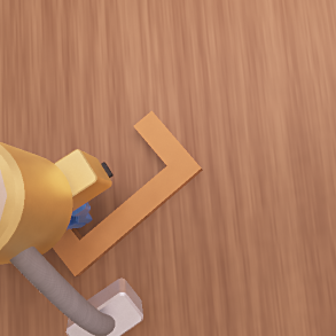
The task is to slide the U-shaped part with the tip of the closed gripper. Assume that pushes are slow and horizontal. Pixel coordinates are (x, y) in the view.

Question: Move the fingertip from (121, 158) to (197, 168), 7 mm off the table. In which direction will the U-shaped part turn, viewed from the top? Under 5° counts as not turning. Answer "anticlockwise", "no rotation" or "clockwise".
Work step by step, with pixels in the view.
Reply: In the view, it goes mostly right.
The center of mass is at (123, 200).
The push's line passes above the center of mass.
Pushing right, above the center of mass, turns it clockwise.
Answer: clockwise
